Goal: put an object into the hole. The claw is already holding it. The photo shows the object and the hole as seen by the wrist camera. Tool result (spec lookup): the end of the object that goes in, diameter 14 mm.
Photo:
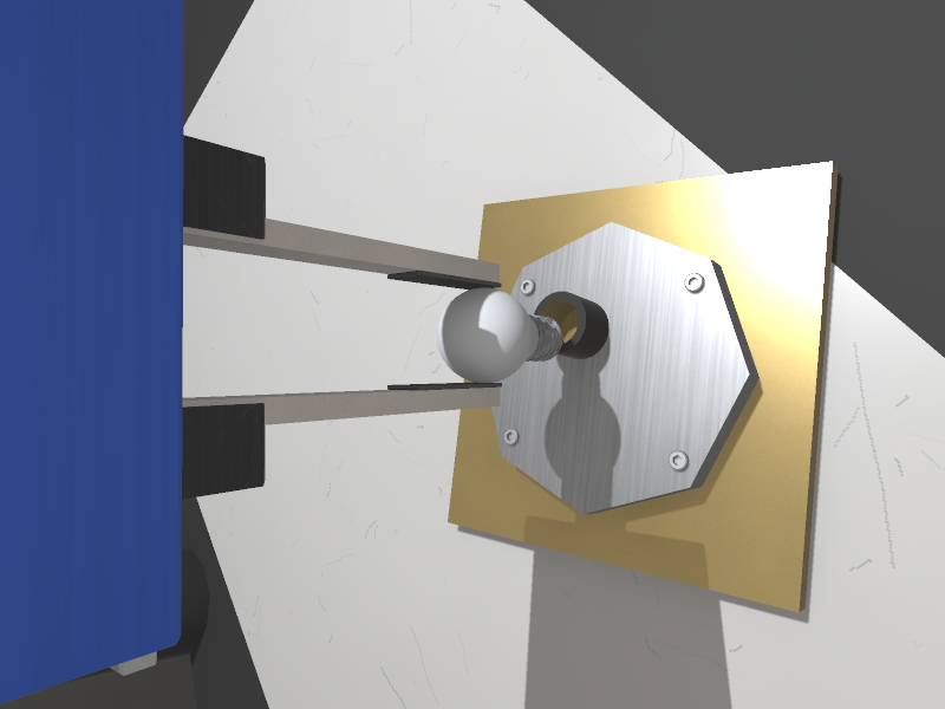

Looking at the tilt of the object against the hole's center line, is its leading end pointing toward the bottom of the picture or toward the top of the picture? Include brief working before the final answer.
Leading end at [544, 338]
30 mm back along its center line: [484, 335]
If it were straight, that would be at [484, 322]
The difference has a component of 12.6 px toward the bottom of the picture
At about 3.69 px/mm, that's 12.6 / 3.69 = 3.4 mm
Its rear end leans asin(3.4 / 30) = 7° that way, so its leading end points toward the top of the picture
Final answer: up
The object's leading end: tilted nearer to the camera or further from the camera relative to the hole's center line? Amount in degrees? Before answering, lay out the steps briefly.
If it were straight, the object would be seen about 34° from end-on
It's seen about 33° from end-on
Its rear end leans 34 - 33 = 1° nearer to the camera, so its leading end points further from the camera
Final answer: 1° further
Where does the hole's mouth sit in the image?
[558, 322]
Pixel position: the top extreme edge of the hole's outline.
[564, 300]
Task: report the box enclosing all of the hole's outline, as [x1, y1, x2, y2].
[538, 299, 578, 344]
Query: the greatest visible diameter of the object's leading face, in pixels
44
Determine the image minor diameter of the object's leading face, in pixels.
37
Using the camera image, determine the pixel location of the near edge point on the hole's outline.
[577, 327]
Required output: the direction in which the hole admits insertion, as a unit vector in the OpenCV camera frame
[0.62, 0.13, 0.77]
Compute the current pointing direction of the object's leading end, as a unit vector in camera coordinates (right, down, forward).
[0.62, 0.01, 0.78]
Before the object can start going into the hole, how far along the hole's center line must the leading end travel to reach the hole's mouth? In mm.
6.9 mm
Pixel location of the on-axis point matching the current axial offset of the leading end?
[546, 318]
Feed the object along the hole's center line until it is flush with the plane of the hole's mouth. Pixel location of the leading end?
[556, 342]
